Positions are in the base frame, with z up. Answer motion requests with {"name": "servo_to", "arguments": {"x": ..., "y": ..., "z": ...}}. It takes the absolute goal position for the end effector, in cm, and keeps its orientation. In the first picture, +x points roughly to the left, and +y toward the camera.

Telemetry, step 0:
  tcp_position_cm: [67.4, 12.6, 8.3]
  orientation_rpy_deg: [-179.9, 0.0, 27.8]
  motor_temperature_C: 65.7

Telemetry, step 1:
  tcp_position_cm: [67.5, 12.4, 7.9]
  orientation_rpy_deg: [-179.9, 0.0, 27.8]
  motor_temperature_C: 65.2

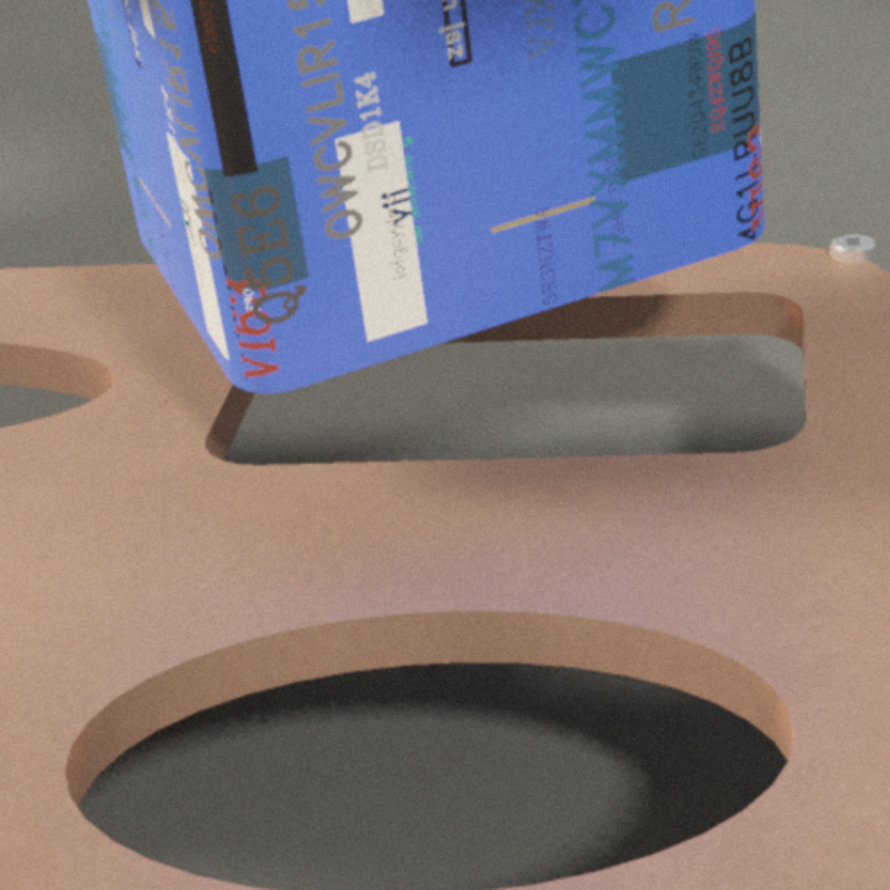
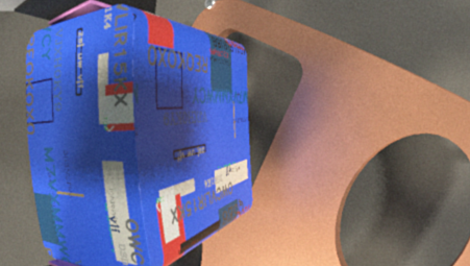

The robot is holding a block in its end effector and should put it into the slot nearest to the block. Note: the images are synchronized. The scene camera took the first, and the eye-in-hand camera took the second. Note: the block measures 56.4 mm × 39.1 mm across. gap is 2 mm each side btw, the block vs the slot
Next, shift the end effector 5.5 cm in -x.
{"name": "servo_to", "arguments": {"x": 62.0, "y": 12.4, "z": 7.9}}

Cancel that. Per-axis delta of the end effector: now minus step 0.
[0.1, -0.2, -0.4]

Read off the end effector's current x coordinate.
67.5

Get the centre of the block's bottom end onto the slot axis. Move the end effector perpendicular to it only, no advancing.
{"name": "servo_to", "arguments": {"x": 66.9, "y": 12.2, "z": 7.9}}
